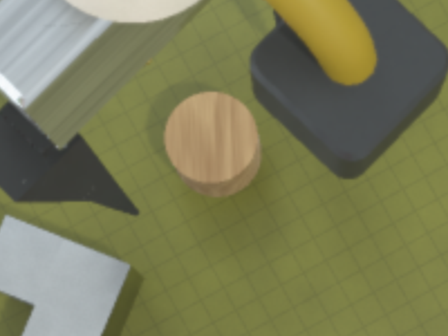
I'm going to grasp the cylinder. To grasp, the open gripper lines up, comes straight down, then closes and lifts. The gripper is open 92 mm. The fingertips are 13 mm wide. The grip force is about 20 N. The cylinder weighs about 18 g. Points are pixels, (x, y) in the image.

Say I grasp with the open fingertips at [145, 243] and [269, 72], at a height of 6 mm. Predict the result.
It's held firmly, and lifts cleanly.
